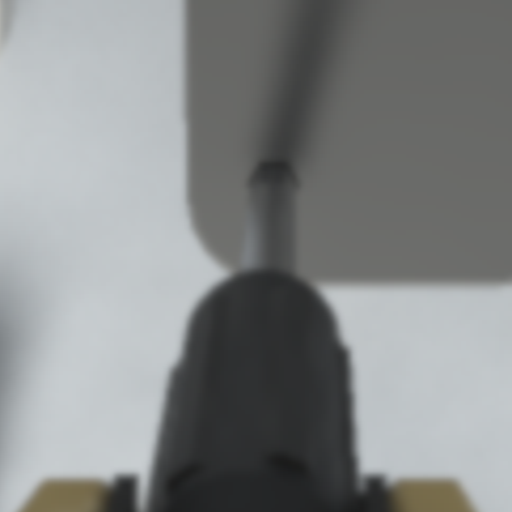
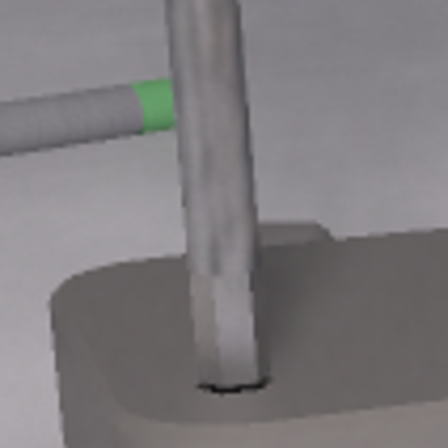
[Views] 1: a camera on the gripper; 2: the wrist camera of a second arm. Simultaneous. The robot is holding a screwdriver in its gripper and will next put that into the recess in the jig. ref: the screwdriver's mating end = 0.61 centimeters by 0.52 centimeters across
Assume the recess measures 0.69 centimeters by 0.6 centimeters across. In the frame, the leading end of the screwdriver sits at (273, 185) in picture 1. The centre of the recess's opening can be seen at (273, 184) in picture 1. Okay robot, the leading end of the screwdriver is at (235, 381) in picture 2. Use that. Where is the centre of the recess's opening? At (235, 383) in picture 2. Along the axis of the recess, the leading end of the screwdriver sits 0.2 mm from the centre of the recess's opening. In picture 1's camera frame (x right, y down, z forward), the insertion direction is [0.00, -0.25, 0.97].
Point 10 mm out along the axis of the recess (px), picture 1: (272, 204)
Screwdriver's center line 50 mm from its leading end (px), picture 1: (265, 308)
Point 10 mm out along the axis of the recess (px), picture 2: (225, 268)
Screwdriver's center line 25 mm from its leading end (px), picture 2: (209, 90)
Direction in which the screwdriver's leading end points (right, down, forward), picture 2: [0.02, 0.96, 0.29]
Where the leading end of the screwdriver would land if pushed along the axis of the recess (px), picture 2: (235, 383)
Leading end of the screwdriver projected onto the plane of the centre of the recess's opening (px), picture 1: (273, 184)

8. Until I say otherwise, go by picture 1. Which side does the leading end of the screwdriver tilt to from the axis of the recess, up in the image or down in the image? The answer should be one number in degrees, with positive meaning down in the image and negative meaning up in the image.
0

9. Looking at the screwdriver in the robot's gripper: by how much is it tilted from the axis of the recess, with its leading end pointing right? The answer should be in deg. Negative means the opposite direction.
0

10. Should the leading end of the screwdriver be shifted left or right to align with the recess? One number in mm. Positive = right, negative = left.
0.0

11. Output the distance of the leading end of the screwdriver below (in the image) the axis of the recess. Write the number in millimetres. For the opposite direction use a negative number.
0.0

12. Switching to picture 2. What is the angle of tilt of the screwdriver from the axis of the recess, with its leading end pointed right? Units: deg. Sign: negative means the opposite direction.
0
